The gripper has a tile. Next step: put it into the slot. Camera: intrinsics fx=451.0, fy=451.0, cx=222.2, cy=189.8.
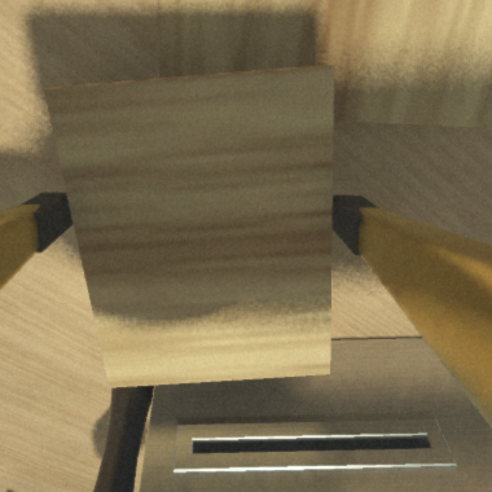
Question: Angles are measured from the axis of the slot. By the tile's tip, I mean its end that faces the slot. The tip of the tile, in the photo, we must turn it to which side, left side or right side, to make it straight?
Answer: left

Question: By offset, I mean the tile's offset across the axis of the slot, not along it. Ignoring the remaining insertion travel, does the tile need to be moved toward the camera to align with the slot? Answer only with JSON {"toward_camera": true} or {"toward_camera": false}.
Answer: {"toward_camera": true}

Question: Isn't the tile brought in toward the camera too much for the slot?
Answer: No

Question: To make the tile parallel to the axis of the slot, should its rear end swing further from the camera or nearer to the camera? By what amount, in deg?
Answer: nearer, 7 degrees

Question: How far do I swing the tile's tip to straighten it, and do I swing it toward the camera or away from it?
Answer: 7°, away from the camera

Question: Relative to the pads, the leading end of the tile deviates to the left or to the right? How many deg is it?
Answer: right, 5 degrees

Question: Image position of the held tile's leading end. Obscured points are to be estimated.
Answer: (219,378)

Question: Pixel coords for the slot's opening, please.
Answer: (310,443)

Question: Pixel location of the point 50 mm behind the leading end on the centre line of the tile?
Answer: (204,233)

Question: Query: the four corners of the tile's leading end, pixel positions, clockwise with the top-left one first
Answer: (112,382), (326,369), (328,374), (111,388)

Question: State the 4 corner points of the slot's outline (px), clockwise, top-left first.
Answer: (192,439), (426,434), (431,447), (192,452)

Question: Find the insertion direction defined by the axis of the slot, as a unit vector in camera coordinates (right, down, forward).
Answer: [0.02, 0.88, 0.48]

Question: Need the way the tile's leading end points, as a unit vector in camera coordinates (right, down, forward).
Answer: [0.08, 0.93, 0.36]

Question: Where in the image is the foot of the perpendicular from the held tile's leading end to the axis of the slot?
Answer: (313,418)

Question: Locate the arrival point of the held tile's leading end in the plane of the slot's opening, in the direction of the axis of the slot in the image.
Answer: (220,403)
